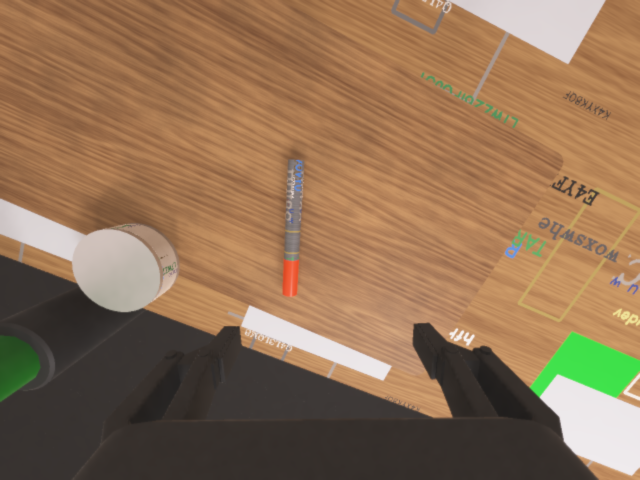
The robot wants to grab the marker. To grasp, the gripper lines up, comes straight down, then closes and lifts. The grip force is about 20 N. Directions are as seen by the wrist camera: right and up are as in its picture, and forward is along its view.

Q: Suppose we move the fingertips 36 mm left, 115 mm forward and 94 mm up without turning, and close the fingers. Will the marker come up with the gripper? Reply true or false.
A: true

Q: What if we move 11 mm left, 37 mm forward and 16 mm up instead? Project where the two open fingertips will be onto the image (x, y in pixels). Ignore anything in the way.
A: (241, 293) and (377, 291)

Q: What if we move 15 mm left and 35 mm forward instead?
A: (234, 317) and (371, 315)

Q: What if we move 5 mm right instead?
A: (249, 336) and (421, 333)

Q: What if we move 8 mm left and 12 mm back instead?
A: (218, 345) and (405, 342)

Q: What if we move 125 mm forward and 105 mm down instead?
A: (277, 391) and (369, 390)

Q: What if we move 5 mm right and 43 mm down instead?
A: (249, 414) and (421, 412)

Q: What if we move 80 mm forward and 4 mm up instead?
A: (269, 296) and (379, 294)

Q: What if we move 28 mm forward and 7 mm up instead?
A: (254, 310) and (397, 308)
